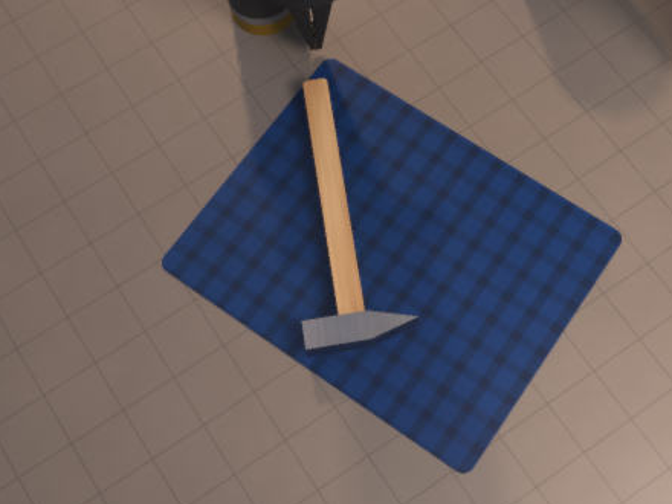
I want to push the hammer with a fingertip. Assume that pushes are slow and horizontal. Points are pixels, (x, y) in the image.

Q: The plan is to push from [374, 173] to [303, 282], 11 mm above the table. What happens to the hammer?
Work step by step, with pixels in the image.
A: In the image, it goes mostly down.
The center of mass is at [348, 312].
The push's line passes left of the center of mass.
Pushing down, left of the center of mass, turns it counterclockwise.
Answer: It slides, and turns counterclockwise by about 50° (seen from above).
